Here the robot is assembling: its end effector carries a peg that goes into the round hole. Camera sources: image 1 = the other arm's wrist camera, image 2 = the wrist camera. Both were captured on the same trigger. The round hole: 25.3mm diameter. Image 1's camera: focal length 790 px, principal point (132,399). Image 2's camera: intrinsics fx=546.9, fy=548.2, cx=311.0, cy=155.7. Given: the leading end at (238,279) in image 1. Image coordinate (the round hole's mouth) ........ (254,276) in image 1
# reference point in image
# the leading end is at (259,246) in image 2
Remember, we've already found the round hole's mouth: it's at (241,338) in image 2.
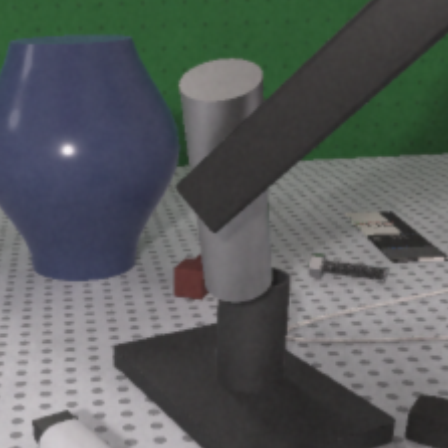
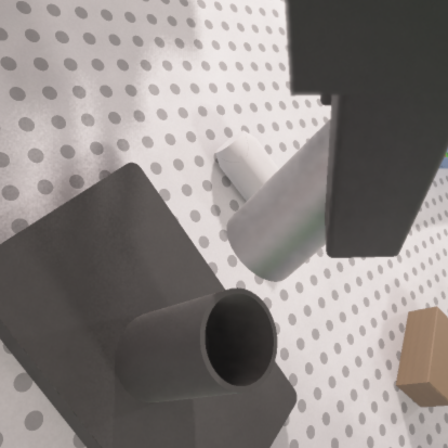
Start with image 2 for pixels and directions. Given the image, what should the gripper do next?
Swing the peg's tail end 20.5 degrees down in the image and 8.0 degrees toward the camera, pivoting on its leading end. Move the peg 24 mm down in the image and 9 mm toward the camera. Then push it straight in.
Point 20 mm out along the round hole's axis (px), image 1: (256,227)
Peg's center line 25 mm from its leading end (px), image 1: (233,223)
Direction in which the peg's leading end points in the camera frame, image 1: [0.17, 0.65, 0.74]
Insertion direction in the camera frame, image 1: [0.03, 0.88, 0.47]
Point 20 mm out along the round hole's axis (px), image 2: (290,328)
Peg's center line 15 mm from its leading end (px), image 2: (292,215)
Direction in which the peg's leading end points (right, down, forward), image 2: [-0.66, 0.64, 0.39]
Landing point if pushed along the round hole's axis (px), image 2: (243,252)
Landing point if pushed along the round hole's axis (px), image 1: (237,298)
